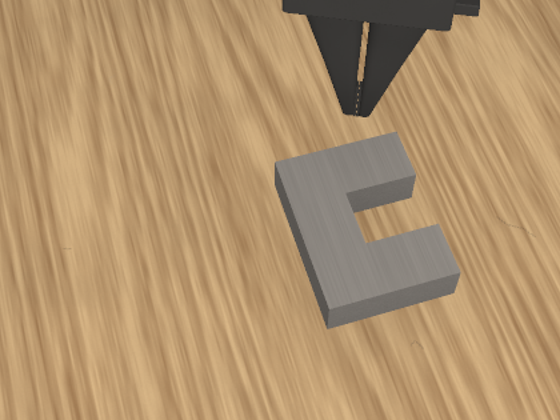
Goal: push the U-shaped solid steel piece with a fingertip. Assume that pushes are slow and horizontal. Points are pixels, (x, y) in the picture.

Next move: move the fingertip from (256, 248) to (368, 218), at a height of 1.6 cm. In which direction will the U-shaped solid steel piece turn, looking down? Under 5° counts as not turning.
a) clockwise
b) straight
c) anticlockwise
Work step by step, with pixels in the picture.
In the picture, it goes mostly right.
The center of mass is at (356, 228). Projected to the push's height, it's at (357, 222).
The push's line passes through the center of mass.
Pushing right, through the center of mass, slides it with almost no turn.
Answer: b
